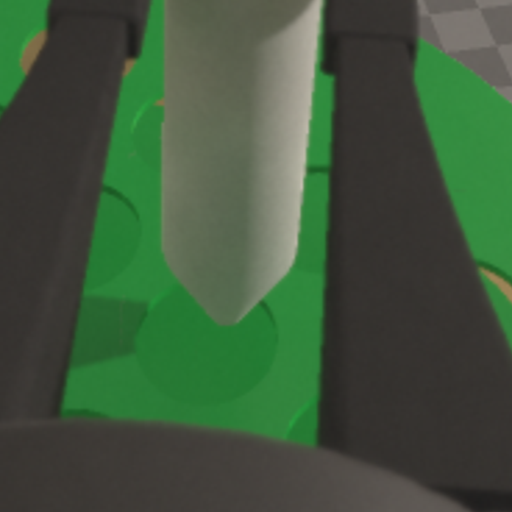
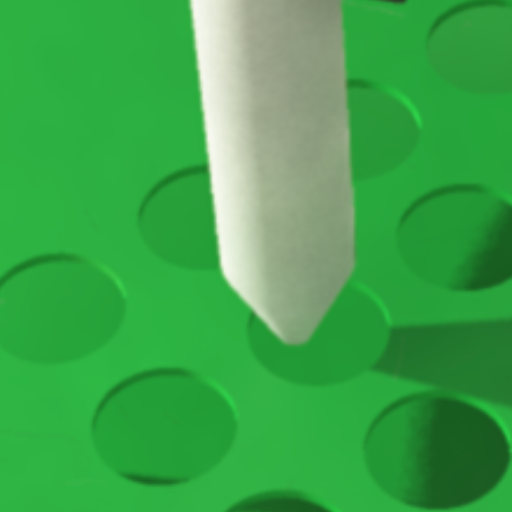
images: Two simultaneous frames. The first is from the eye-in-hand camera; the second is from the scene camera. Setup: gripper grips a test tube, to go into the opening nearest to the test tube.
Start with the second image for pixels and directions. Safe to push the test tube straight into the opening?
Not yet. Shift the test tube 4 mm right and 2 mm away from the camera. Then push it straight in.
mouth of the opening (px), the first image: (206, 338)
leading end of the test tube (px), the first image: (226, 311)
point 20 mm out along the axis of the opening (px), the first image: (208, 254)
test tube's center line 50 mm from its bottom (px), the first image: (238, 86)
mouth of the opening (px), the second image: (318, 329)
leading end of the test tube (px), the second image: (295, 332)
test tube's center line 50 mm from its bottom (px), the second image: (275, 101)
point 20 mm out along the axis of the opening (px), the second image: (313, 244)
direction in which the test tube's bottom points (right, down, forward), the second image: [0.05, 0.62, 0.78]
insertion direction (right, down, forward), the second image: [0.04, 0.61, 0.79]
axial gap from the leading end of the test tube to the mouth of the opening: 2 mm
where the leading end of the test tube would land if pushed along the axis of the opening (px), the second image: (295, 341)
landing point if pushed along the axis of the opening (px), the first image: (226, 320)
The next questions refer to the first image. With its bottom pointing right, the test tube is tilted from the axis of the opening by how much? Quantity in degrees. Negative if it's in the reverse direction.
-1
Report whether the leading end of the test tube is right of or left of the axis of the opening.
right
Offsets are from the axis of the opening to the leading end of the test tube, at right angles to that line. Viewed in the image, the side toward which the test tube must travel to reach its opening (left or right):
Left
